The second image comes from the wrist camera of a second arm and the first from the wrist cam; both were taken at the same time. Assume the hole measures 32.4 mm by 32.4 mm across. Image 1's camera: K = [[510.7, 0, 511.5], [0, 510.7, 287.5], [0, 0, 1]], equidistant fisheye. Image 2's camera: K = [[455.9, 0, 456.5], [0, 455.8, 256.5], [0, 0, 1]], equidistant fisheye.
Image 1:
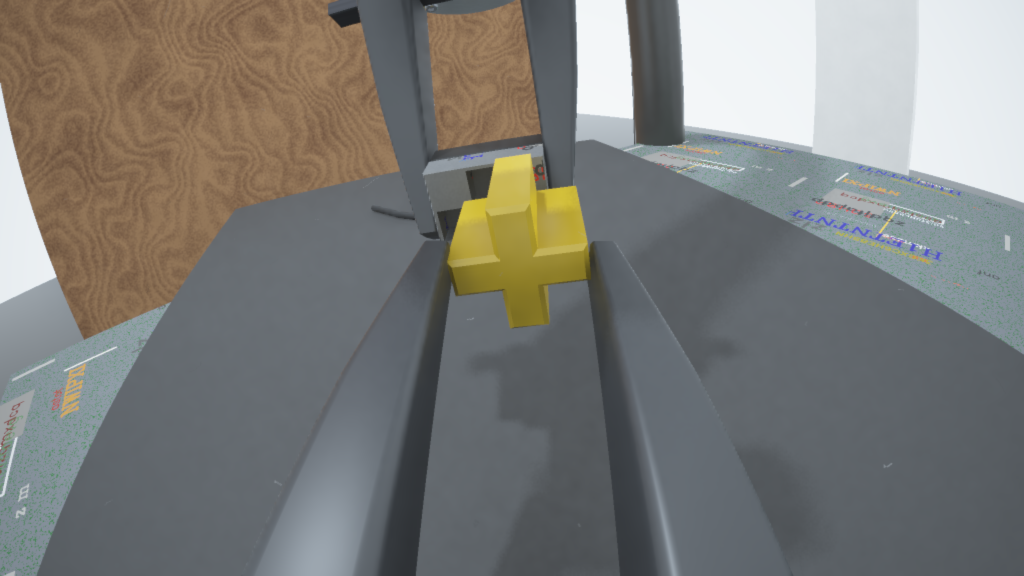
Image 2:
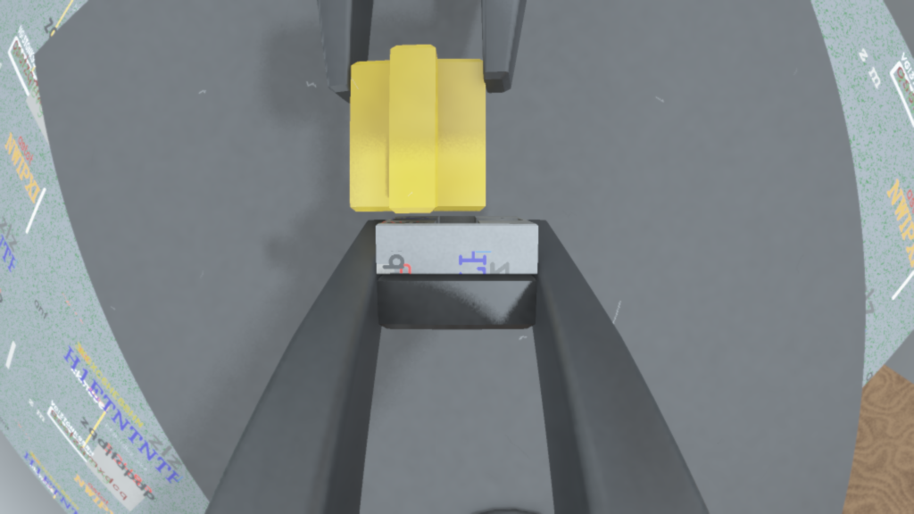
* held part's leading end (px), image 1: [522, 207]
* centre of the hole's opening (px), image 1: [493, 219]
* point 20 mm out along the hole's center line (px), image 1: [487, 251]
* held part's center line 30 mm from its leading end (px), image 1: [519, 258]
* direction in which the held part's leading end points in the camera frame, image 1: [0.04, -0.54, 0.84]
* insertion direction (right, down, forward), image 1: [0.04, -0.54, 0.84]
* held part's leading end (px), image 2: [418, 210]
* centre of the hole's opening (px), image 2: [457, 219]
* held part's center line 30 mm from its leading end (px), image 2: [418, 89]
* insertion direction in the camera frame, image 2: [0.00, 0.99, 0.14]
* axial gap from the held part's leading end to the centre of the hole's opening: 2.4 mm
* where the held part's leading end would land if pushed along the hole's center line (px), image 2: [418, 219]
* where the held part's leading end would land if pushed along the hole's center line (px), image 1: [522, 203]
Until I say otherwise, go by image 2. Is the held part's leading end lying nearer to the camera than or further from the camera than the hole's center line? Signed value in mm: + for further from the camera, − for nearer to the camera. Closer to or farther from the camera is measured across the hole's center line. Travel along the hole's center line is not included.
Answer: -3.1
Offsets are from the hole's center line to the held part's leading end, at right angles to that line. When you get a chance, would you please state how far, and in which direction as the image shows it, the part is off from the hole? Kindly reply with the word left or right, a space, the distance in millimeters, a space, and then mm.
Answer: left 9.5 mm
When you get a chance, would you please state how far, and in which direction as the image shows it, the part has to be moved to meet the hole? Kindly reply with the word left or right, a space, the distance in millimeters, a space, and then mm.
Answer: right 9.5 mm
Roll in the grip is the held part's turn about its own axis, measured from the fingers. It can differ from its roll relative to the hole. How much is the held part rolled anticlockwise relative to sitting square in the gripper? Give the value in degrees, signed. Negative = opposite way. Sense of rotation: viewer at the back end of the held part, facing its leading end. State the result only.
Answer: 9
